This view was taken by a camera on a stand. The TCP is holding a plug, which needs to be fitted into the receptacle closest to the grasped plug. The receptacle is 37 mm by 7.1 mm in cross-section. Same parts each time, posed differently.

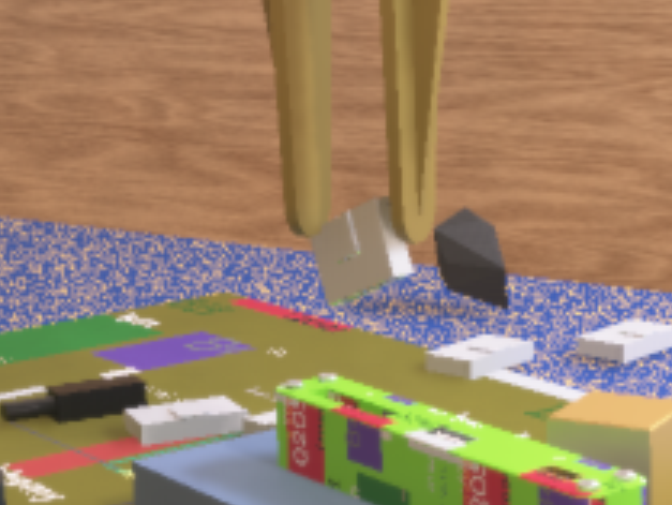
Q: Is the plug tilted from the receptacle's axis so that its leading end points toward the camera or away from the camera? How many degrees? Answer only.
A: toward, 18°

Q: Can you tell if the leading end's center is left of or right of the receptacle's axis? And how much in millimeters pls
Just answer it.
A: right, 5.5 mm

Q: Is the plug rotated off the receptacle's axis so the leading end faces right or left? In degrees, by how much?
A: right, 13°

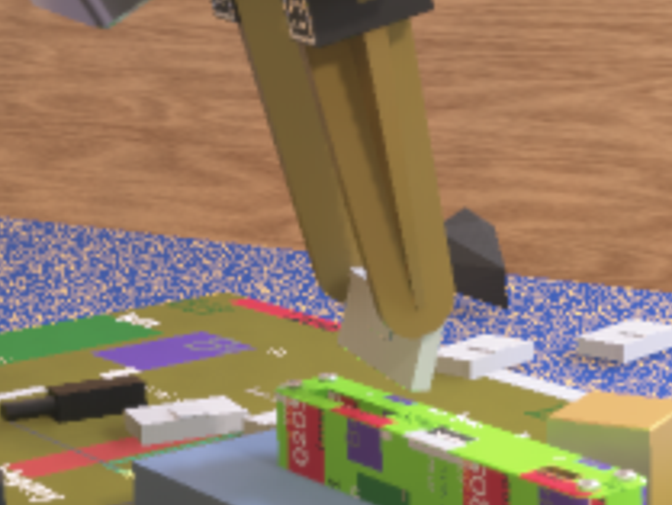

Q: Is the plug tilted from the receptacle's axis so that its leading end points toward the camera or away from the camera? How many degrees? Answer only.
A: away, 5°

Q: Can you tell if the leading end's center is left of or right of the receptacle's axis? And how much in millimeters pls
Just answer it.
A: right, 8.4 mm

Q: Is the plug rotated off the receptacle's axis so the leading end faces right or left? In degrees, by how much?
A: left, 14°

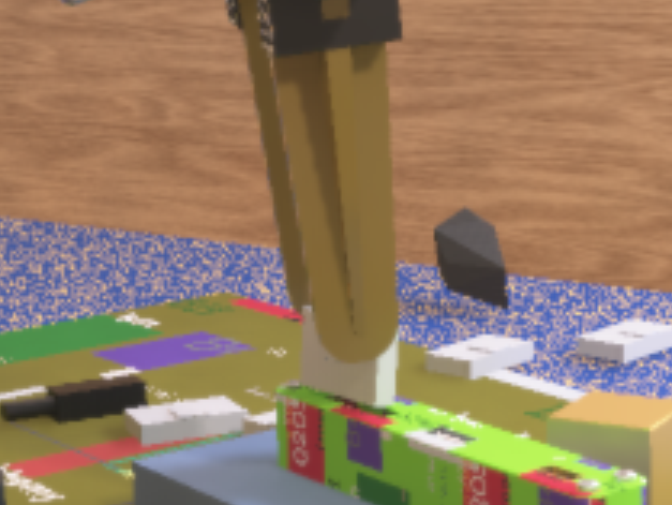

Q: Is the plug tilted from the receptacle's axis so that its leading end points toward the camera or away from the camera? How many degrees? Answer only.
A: toward, 5°

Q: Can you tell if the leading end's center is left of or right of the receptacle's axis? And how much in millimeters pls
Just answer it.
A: left, 2.3 mm

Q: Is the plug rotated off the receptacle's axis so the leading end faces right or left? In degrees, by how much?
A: left, 5°

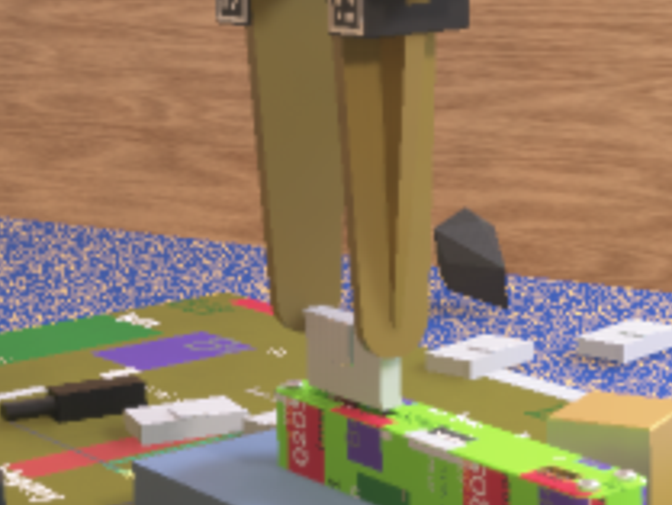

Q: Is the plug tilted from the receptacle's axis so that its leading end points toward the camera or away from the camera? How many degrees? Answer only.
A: 0°

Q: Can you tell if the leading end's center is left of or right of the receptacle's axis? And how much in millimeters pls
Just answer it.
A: 0.0 mm

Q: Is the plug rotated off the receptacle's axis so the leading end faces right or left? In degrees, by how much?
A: 0°

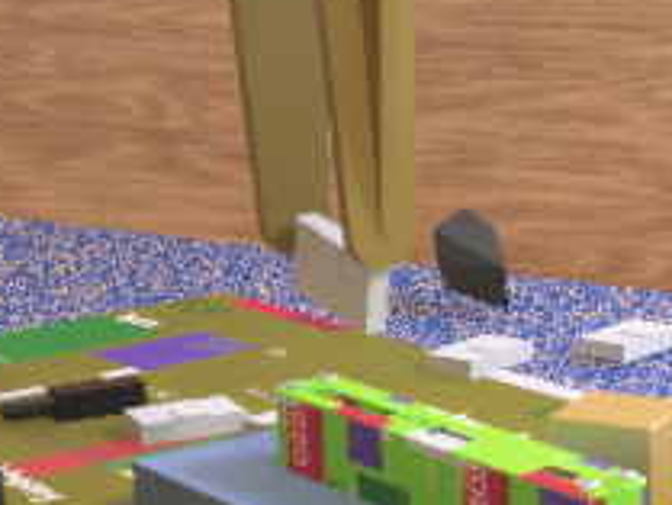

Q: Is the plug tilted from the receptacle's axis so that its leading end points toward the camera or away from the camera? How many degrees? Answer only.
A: away, 11°

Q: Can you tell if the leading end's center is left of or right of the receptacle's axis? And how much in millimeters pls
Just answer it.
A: left, 3.6 mm

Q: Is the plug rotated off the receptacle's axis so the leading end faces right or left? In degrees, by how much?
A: left, 5°

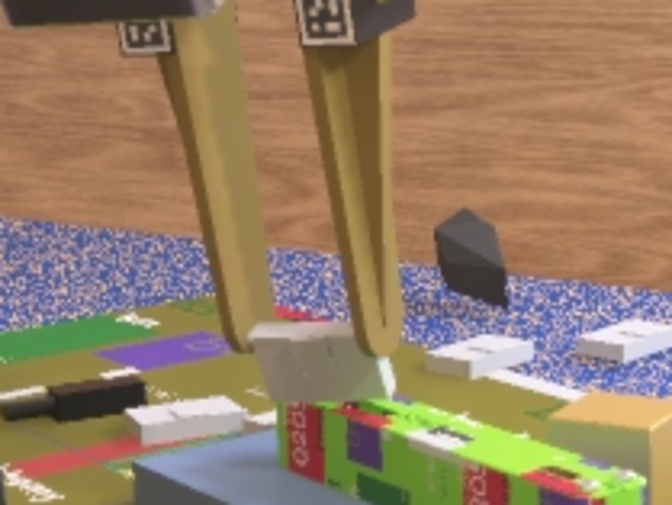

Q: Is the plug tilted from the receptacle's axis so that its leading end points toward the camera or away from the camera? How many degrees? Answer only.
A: away, 19°

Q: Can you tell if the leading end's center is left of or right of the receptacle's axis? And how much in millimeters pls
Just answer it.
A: left, 5.7 mm

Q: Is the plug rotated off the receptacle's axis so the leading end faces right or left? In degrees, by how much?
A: right, 13°

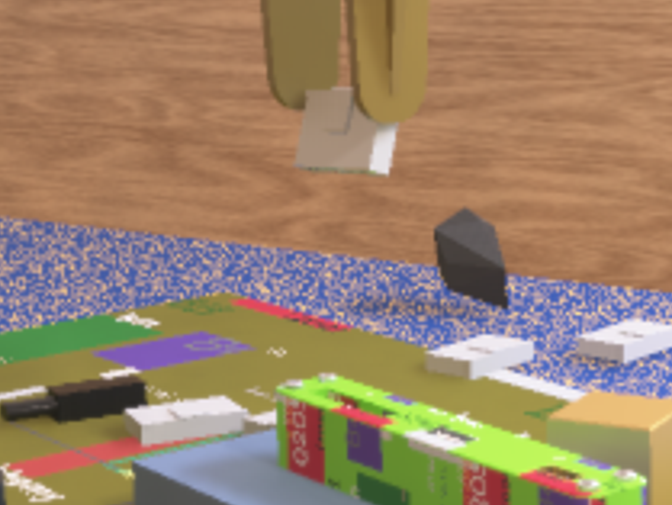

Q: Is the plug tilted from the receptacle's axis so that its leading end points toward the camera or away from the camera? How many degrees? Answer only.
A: toward, 15°

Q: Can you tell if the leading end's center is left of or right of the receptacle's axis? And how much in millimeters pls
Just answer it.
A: left, 1.9 mm

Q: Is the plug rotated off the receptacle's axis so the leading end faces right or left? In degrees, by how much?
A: left, 12°

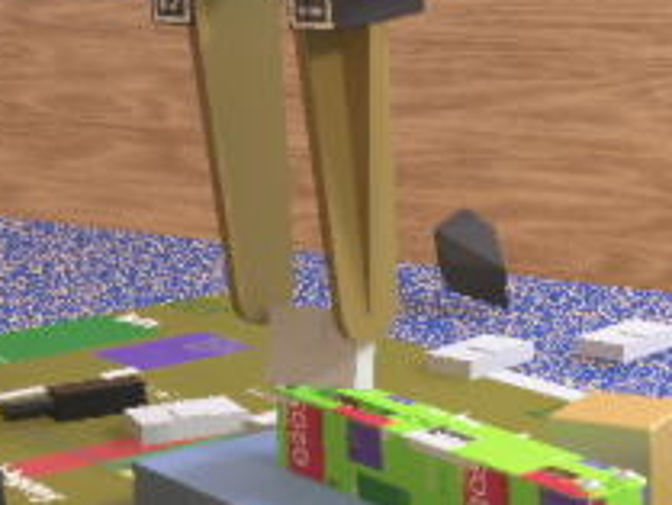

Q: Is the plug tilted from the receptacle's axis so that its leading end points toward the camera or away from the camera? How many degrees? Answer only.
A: toward, 13°

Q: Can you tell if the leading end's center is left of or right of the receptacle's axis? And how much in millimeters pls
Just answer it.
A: left, 10.2 mm

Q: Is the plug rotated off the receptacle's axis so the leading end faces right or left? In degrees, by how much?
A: left, 5°
